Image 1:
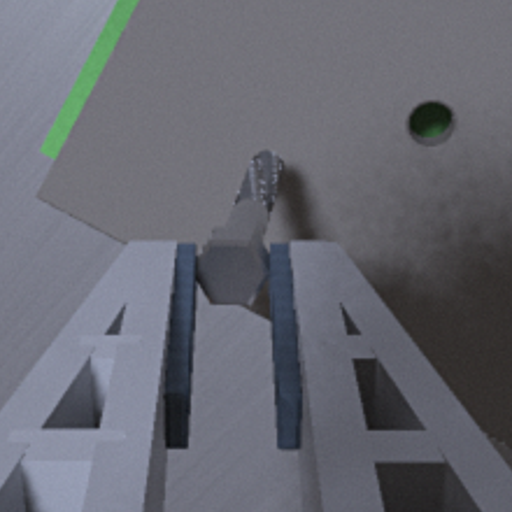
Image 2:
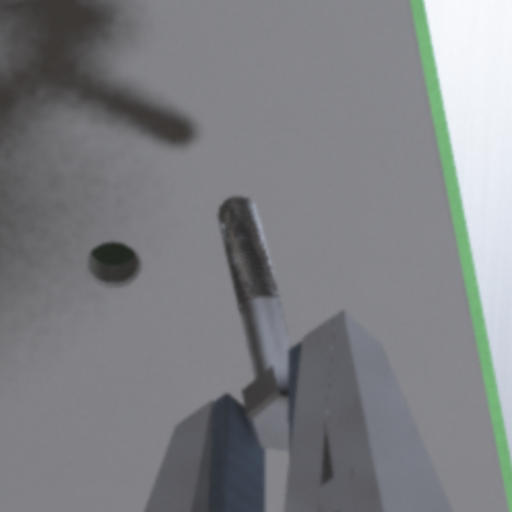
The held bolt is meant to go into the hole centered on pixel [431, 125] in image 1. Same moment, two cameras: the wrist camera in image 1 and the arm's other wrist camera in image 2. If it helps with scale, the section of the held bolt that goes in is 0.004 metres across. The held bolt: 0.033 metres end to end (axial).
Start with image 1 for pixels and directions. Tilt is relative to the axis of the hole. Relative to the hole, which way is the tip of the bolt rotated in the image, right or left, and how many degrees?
Right, 4 degrees
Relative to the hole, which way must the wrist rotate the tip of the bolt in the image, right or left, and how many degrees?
Left, 4 degrees
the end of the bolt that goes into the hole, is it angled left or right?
right
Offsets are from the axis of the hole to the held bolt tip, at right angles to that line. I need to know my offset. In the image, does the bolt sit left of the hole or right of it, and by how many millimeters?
Left of it, 19 mm
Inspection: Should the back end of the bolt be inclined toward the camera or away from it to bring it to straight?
The back end should be inclined 3° away from the camera.
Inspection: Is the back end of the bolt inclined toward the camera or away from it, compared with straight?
The back end is inclined 3° toward the camera.
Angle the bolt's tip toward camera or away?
toward
